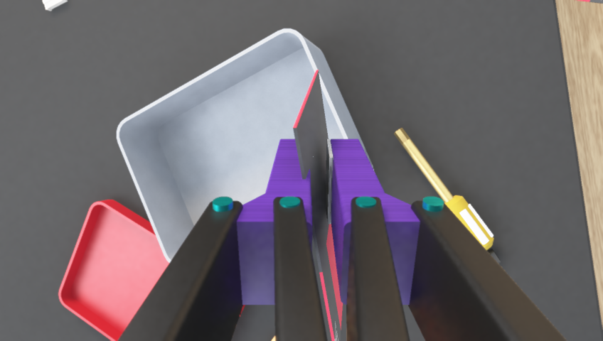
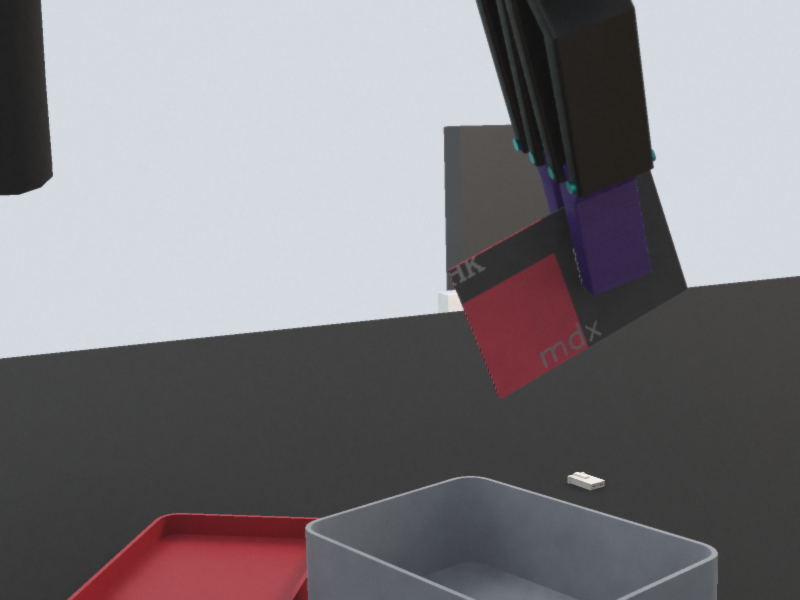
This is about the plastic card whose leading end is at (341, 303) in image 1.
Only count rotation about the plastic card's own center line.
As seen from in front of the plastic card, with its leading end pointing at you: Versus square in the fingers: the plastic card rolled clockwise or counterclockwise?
counterclockwise
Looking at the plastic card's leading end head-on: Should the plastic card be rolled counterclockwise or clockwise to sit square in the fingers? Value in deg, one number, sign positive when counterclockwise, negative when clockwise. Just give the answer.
-8
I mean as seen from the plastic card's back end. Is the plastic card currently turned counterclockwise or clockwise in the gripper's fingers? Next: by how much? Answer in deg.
clockwise, 8°
